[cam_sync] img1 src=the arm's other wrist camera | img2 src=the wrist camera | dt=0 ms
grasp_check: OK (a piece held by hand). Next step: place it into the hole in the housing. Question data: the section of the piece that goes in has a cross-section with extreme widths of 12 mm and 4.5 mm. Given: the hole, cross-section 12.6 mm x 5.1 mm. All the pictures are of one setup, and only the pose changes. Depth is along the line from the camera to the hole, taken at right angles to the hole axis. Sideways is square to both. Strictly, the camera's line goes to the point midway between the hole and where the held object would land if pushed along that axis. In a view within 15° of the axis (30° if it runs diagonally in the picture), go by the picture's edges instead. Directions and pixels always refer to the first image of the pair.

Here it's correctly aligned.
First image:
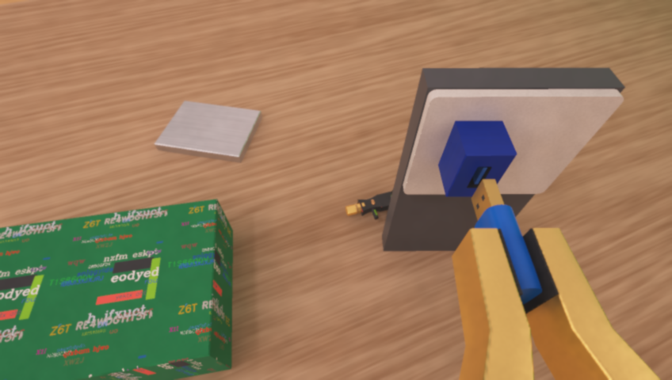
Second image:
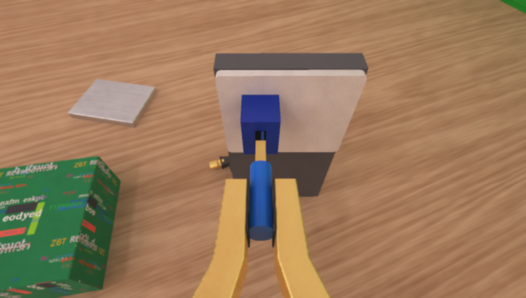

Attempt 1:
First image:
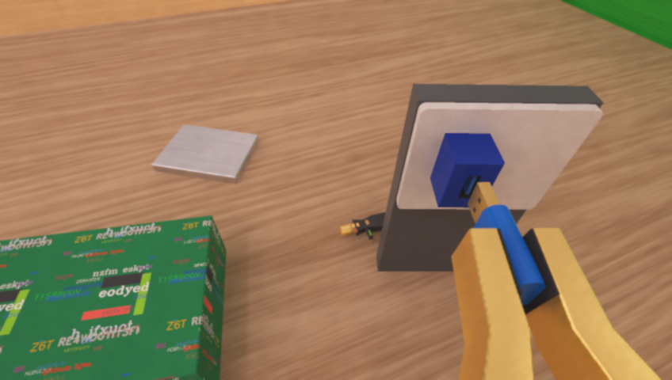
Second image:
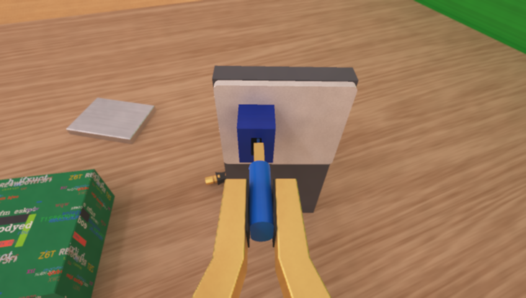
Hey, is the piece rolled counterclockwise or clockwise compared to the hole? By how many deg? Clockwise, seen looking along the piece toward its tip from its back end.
1.0 degrees counterclockwise
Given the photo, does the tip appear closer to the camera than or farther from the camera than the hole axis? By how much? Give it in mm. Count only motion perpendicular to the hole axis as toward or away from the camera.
1.2 mm closer
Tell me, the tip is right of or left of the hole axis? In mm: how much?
2.1 mm right
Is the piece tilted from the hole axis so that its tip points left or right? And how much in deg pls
1.4 degrees left
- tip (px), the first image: [478, 192]
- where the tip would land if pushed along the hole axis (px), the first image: [474, 183]
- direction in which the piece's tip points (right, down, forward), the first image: [-0.04, -0.75, 0.67]

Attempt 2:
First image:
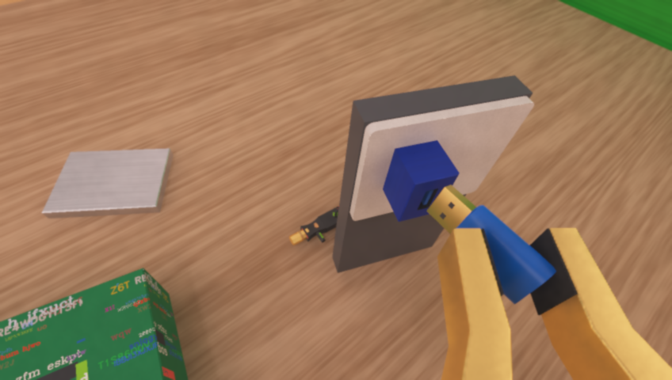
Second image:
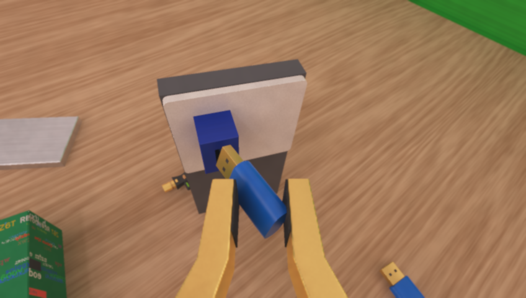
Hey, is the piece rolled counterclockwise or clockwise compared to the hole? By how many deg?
21.0 degrees clockwise
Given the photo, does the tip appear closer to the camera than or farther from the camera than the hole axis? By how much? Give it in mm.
5.2 mm closer
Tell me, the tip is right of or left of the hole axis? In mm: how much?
3.6 mm right
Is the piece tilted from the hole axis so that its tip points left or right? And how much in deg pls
15.9 degrees left
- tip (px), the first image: [438, 197]
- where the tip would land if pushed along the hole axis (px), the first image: [433, 189]
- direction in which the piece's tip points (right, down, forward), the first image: [-0.59, -0.67, 0.45]
